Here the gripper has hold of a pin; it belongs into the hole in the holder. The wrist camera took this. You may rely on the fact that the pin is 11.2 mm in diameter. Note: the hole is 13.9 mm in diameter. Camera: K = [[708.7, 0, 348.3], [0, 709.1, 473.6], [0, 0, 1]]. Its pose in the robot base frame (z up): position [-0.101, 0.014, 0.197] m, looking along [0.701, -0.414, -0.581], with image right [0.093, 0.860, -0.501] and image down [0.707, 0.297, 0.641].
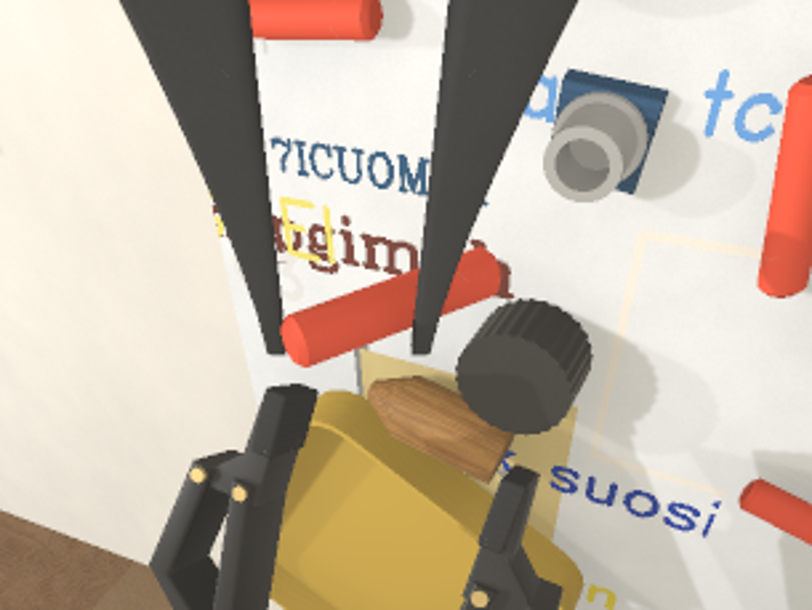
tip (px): (490, 270)
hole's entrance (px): (581, 166)
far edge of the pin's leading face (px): (484, 281)
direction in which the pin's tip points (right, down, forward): [0.88, -0.39, 0.29]
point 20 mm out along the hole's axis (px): (552, 210)
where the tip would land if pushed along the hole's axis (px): (565, 159)
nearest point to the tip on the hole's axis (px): (508, 278)
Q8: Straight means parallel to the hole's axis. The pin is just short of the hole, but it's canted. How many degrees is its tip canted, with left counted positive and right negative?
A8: -30.7°
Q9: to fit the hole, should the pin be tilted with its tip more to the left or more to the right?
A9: left
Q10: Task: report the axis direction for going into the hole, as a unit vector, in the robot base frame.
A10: [-0.15, 0.02, -0.99]
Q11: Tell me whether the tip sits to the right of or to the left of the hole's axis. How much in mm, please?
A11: left, 4.3 mm
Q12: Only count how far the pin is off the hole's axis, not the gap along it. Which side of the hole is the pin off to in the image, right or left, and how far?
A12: Left, 4.3 mm
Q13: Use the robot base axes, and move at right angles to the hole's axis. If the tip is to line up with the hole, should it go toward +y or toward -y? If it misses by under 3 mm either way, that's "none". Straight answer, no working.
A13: +y
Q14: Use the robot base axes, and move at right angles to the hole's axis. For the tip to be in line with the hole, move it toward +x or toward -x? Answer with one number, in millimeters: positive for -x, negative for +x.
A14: -1.2
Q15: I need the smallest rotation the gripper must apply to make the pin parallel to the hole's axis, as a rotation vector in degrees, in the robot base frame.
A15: [-30, 8, 5]
